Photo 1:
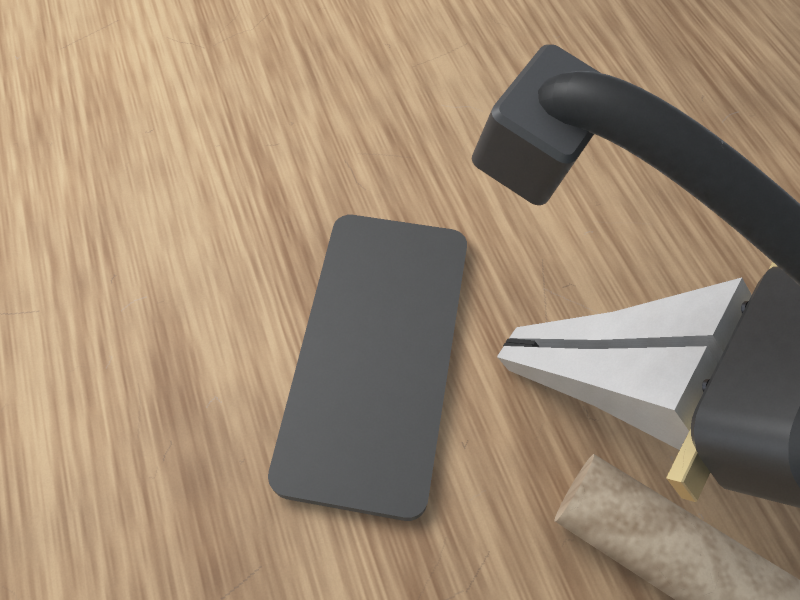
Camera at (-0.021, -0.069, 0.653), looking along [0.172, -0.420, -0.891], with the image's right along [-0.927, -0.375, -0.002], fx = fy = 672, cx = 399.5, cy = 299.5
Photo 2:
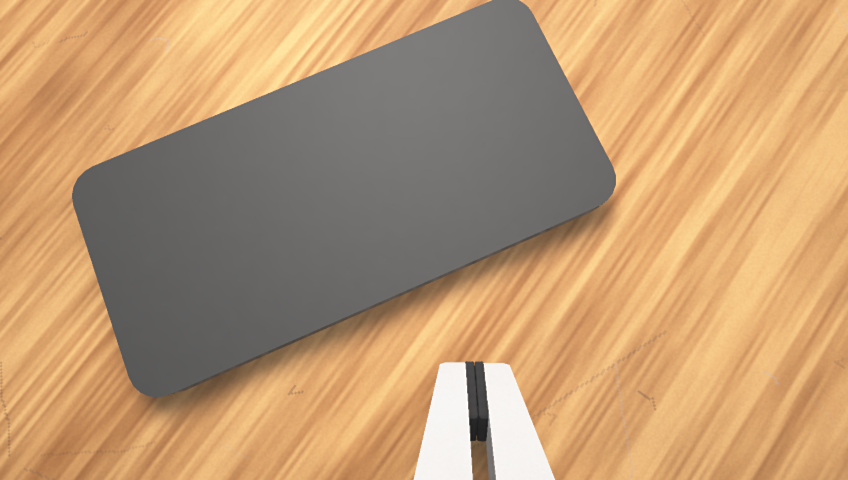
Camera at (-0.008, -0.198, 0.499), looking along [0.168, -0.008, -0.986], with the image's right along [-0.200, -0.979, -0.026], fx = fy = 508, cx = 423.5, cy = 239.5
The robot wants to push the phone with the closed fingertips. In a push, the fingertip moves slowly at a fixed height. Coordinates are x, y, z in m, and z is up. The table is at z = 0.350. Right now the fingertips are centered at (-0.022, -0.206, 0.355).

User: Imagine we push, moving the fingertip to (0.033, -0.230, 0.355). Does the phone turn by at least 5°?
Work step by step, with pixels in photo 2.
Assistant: The push goes from (473, 372) to (515, 168).
In photo 2, it goes mostly up.
The center of mass is at (343, 189).
The push's line passes right of the center of mass.
Pushing up, right of the center of mass, turns it counterclockwise.
Answer: Yes.

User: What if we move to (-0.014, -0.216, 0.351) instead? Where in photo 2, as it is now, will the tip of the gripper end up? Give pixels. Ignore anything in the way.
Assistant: (502, 335)
